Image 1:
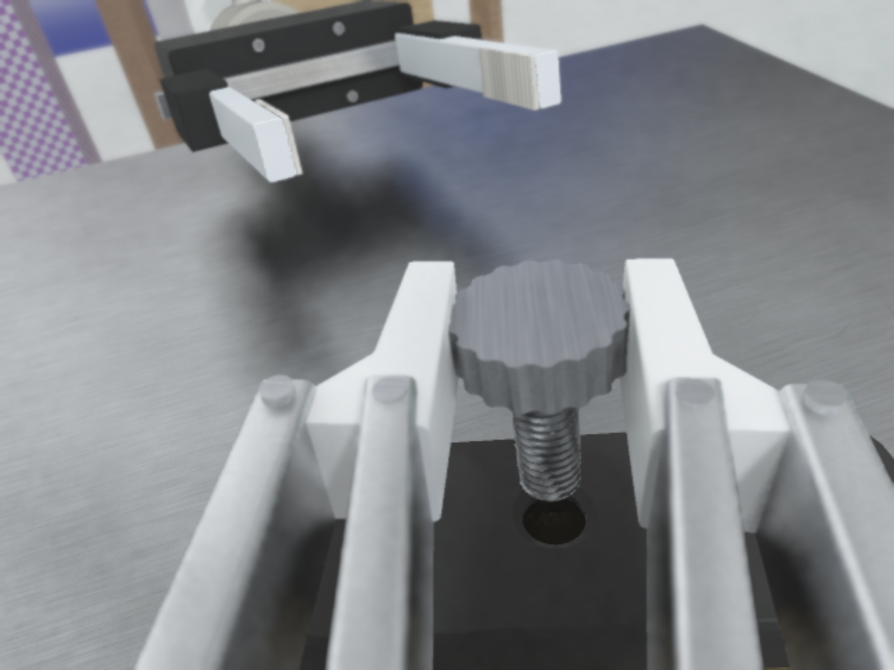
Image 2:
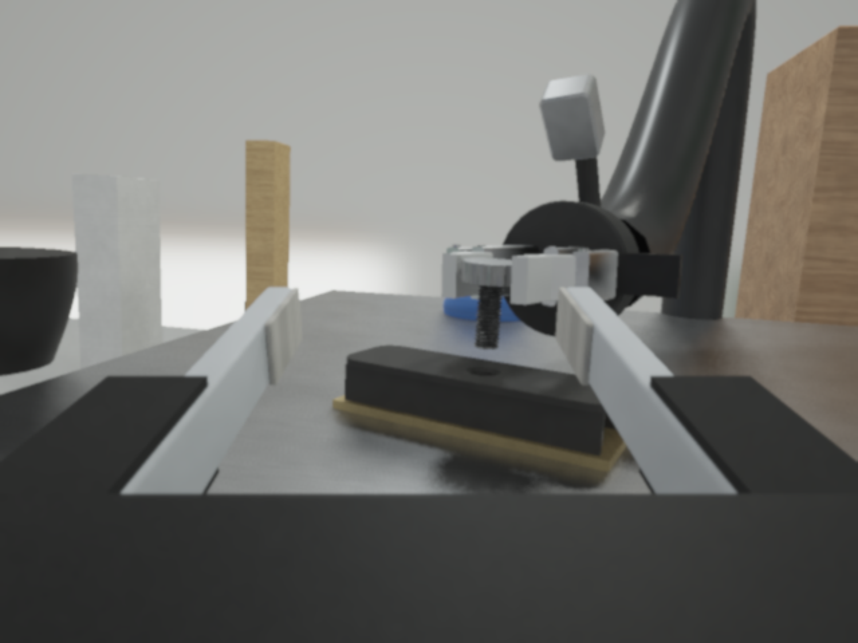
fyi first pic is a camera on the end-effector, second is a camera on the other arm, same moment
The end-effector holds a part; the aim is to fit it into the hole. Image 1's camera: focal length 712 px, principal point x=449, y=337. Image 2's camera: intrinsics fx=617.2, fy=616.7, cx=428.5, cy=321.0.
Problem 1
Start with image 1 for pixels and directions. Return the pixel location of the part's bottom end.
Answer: x=550, y=478
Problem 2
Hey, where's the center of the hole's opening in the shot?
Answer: x=553, y=512
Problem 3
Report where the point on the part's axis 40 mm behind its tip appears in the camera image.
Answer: x=536, y=310
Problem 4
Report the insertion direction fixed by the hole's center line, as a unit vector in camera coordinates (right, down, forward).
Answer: [0.12, 0.76, 0.63]
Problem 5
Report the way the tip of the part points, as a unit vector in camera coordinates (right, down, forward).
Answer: [0.14, 0.78, 0.60]
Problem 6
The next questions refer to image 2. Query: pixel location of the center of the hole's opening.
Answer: x=483, y=371
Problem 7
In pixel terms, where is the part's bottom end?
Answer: x=486, y=346
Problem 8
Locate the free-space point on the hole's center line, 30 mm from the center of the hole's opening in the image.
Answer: x=487, y=308
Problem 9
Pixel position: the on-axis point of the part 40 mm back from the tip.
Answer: x=492, y=262
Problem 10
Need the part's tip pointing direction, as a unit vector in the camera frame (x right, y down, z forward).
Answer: [-0.06, 0.98, 0.21]
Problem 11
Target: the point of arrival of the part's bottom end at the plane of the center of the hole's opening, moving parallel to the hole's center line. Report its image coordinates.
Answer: x=484, y=371
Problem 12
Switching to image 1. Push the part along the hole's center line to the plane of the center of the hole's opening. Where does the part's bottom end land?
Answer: x=552, y=516
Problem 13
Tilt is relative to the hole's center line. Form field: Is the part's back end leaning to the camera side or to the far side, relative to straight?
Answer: The back end leans 1.9° to the far side.
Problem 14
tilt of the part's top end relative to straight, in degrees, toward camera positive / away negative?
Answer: -1.9°
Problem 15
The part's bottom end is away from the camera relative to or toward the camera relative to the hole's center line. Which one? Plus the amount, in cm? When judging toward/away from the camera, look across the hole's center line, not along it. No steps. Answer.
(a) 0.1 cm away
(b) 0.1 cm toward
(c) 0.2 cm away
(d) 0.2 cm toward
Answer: b
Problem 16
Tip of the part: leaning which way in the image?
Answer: Right
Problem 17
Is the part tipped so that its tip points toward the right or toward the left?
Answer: Its tip points toward the right.
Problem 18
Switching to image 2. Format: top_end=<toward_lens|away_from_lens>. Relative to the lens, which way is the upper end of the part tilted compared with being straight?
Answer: top_end=toward_lens
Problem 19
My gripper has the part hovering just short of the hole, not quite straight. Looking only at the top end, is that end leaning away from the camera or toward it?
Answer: Toward the camera.
